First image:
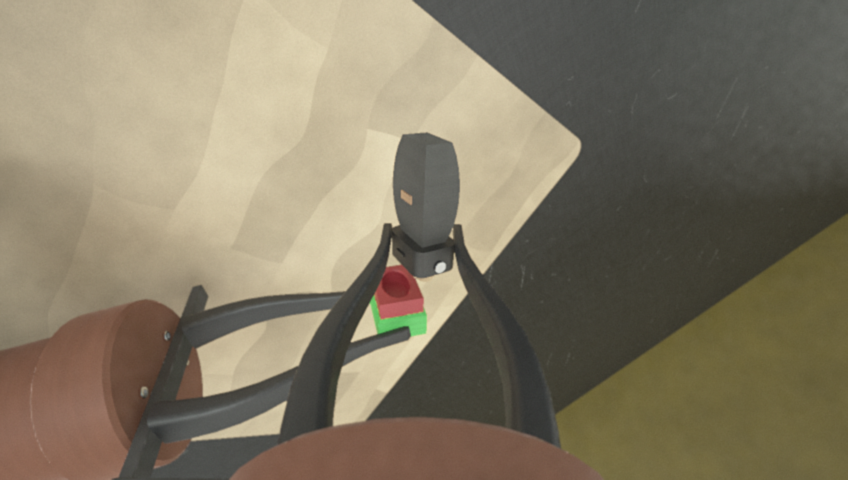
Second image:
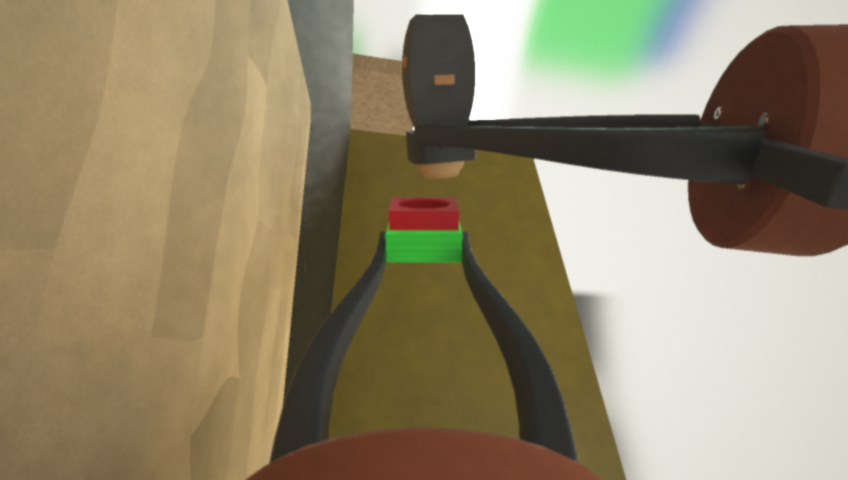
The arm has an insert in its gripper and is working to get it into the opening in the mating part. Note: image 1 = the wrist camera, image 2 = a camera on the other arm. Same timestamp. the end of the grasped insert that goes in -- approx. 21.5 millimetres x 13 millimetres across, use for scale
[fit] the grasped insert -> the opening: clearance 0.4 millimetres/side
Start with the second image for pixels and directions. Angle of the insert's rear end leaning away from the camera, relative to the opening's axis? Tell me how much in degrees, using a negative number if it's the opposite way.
2

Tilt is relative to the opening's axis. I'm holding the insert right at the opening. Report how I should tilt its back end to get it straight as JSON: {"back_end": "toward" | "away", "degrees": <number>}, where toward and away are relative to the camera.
{"back_end": "toward", "degrees": 2}

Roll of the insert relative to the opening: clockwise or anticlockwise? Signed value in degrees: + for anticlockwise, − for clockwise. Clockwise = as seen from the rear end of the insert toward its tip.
14

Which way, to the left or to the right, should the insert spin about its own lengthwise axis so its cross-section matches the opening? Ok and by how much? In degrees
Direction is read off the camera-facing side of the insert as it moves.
14 degrees left

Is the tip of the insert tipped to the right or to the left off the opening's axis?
Right

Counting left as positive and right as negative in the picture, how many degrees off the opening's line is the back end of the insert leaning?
3°

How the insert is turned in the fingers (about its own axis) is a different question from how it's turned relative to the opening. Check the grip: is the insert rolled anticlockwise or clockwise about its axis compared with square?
Anticlockwise

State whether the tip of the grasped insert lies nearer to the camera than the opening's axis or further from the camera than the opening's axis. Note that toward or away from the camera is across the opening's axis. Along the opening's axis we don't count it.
Further

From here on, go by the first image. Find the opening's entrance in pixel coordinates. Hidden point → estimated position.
(395, 282)

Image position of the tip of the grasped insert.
(421, 273)

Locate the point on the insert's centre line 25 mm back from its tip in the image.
(423, 227)

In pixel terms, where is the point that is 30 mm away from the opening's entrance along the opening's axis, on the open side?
(394, 231)

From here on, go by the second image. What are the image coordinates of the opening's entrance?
(423, 203)

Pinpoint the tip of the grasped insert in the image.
(441, 176)

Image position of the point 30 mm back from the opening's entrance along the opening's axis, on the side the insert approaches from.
(423, 134)

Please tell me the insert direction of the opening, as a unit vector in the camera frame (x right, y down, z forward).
[0.00, 0.92, 0.38]

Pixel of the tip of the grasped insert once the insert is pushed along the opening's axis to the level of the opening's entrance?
(441, 196)

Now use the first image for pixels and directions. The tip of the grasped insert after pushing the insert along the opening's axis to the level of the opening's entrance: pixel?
(420, 289)
